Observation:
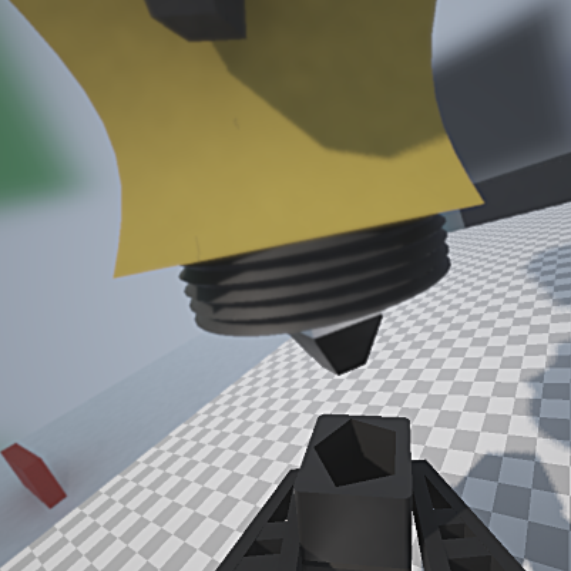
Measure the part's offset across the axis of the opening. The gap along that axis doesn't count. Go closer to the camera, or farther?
Farther.
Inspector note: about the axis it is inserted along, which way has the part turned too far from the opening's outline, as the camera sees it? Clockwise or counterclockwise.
counterclockwise
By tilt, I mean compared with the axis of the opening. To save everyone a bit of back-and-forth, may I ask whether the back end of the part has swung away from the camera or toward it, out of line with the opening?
Toward
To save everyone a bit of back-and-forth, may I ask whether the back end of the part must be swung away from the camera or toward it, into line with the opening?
Away
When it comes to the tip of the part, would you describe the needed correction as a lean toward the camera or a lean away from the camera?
Toward
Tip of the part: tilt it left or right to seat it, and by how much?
Left by 9.0°
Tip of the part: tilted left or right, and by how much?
Right by 9.0°
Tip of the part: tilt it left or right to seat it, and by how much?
Left by 9.0°
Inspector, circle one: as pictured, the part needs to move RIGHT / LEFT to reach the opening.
Right
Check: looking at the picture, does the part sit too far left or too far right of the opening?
Too far left
